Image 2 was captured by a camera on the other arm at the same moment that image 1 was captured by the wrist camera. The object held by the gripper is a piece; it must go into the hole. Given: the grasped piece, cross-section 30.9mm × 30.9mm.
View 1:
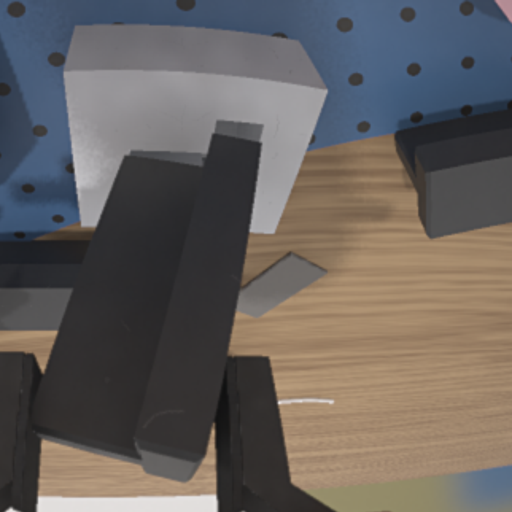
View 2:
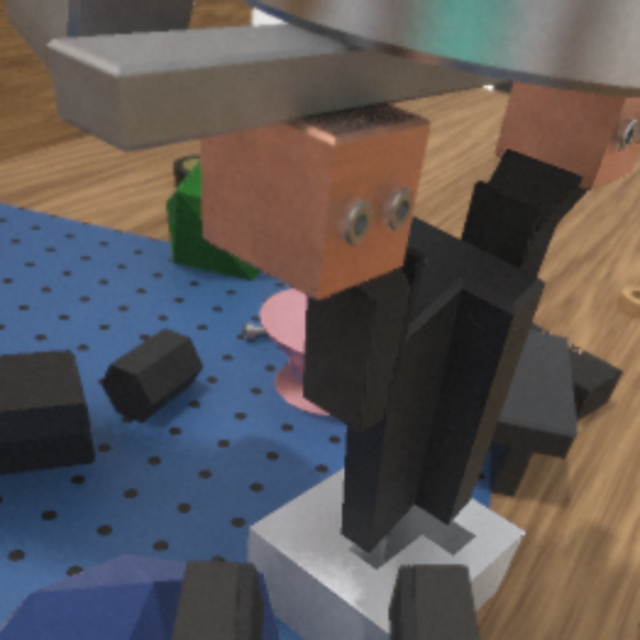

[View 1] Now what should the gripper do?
Swing the piece's back end 15 deg to the right, pivoting on its tip. Roll it 4 deg clockwise, as seen from its back end. Shift the piece 0.8 mm to the right and 3.9 mm further from the camera. Then slide it straight in.
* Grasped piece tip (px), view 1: (189, 174)
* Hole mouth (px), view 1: (191, 167)
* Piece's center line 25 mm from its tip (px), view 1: (167, 255)
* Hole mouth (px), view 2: (398, 532)
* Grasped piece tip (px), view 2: (390, 508)
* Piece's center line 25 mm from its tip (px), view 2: (400, 447)
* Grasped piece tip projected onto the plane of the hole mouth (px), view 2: (385, 527)
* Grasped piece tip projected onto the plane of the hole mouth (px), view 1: (187, 156)
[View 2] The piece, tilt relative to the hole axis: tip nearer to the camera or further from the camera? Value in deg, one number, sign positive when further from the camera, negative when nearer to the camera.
14
